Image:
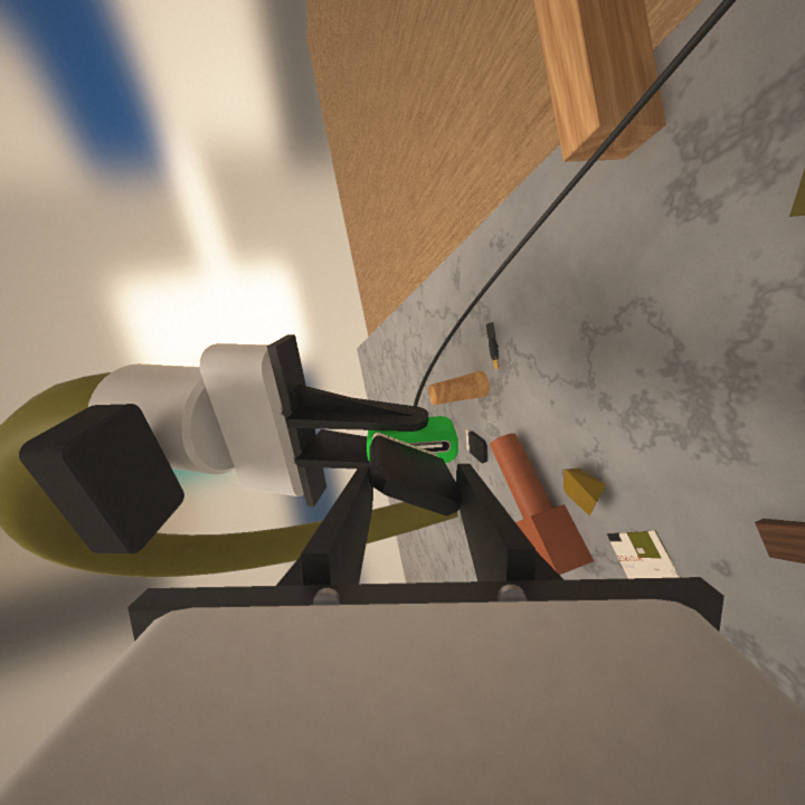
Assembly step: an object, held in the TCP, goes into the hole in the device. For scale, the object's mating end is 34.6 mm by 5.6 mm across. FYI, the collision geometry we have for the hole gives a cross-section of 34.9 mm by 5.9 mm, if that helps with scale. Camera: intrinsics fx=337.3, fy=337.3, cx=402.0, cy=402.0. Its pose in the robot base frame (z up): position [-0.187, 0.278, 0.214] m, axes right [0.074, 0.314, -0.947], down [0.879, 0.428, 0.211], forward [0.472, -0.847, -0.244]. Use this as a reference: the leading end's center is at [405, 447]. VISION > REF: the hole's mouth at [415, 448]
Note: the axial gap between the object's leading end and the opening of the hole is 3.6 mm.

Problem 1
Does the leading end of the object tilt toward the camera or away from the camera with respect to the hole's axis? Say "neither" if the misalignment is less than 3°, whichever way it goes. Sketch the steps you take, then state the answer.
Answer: If it were straight, the object would be seen about 36° from end-on
It's seen about 21° from end-on
Its rear end leans 36 - 21 = 15° toward the camera, so its leading end points away from the camera
So: Away
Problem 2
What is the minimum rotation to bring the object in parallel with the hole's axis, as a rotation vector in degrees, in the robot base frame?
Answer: [4, 4, -15]
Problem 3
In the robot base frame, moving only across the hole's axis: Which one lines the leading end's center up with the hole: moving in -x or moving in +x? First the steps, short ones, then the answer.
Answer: Move right ≈ 5.3 mm, along [-0.03, 0.27, -0.96]
Move away from the camera ≈ 3.7 mm, along [1.00, 0.01, -0.03]
x: 5.3 × -0.03 + 3.7 × 1.0 = 3.5 mm
So: +x
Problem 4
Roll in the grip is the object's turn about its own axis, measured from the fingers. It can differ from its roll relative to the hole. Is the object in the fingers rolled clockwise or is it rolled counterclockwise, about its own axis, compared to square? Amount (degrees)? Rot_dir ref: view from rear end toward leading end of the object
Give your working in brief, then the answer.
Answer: Across its leading end, its midline runs from [373, 436] to [436, 459]
Square in the fingers, that would run from [370, 450] to [439, 445]
So it's rolled about 25° clockwise
So: Clockwise, 25°
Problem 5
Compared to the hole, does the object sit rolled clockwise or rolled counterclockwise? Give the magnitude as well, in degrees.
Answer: Clockwise, 27°
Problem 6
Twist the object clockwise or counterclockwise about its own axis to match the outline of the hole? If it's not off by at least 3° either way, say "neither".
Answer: Counterclockwise
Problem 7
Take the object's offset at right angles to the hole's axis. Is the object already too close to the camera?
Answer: Yes
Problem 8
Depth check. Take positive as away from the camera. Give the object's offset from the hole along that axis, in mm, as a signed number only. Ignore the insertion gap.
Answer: -3.7
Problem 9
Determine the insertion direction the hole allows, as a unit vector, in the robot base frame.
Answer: [0.00, -0.96, -0.27]
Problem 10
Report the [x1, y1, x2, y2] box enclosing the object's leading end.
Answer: [372, 432, 436, 462]
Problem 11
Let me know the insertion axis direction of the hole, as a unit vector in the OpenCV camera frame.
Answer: [-0.05, -0.47, 0.88]
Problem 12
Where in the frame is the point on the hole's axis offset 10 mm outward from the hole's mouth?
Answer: [417, 460]
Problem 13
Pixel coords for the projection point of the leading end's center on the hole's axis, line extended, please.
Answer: [416, 452]
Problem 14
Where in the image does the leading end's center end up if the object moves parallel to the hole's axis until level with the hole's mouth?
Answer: [404, 443]
